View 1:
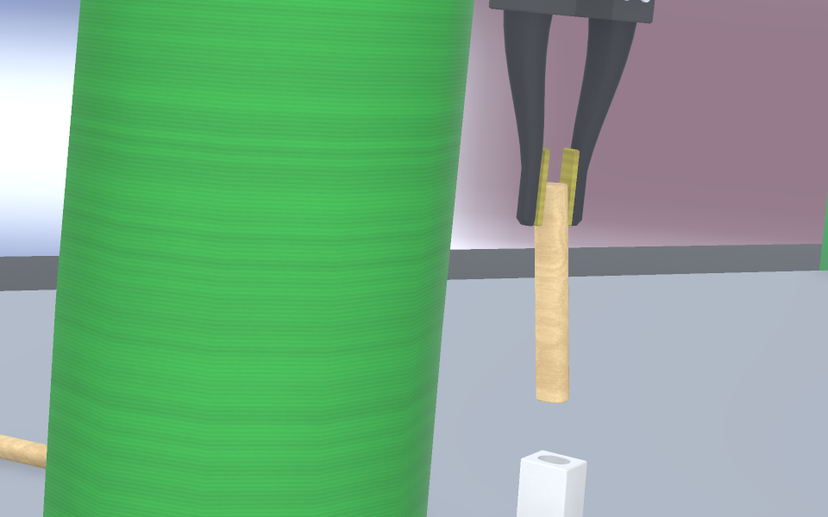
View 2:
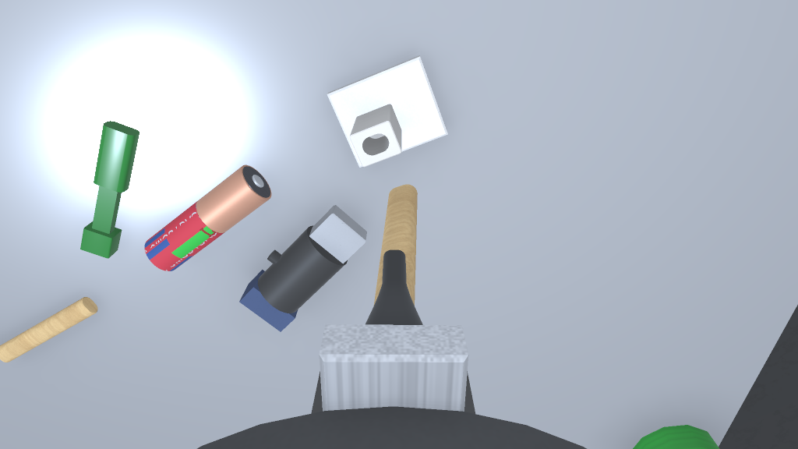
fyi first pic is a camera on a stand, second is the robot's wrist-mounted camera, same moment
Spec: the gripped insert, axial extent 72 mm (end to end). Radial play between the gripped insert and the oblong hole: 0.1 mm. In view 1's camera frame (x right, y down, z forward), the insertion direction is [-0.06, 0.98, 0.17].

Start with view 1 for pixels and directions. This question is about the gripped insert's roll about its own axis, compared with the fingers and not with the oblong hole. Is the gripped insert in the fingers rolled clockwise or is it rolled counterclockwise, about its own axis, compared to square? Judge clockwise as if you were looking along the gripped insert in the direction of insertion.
Counterclockwise
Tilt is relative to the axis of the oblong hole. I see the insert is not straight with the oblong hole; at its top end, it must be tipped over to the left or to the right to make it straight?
It must be tipped to the right.
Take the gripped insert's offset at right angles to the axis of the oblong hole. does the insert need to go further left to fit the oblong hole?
no
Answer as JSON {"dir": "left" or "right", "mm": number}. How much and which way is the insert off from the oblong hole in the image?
{"dir": "left", "mm": 2.1}
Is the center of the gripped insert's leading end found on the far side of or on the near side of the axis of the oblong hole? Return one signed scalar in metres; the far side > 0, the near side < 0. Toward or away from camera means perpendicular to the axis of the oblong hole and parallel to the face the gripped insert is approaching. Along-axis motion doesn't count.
-0.0171
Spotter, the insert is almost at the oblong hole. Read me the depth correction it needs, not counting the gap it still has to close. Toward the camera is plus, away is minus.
-17.1 mm
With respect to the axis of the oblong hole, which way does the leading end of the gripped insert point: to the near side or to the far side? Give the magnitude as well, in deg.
1° to the far side
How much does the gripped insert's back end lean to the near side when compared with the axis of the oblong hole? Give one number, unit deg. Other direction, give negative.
1
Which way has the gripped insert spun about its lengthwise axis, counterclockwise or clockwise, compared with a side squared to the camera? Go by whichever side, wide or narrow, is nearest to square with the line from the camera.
Clockwise
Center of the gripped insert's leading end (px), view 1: [552, 399]
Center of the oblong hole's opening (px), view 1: [554, 459]
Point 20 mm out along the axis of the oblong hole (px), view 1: [558, 403]
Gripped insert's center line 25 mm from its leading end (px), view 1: [552, 325]
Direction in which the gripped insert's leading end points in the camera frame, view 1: [0.02, 0.98, 0.18]
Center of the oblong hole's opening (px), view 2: [375, 144]
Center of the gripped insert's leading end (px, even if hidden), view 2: [403, 194]
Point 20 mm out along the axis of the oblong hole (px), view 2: [373, 159]
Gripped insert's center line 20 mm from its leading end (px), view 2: [401, 219]
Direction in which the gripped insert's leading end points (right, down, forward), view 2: [0.04, -0.49, 0.87]
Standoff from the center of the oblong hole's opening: 0.0254 m
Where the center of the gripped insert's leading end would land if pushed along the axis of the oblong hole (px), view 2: [403, 172]
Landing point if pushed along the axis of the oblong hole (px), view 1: [546, 473]
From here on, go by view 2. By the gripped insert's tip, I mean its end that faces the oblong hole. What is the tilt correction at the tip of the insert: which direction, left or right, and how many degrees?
Left, 2°
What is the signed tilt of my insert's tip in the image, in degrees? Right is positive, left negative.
2°
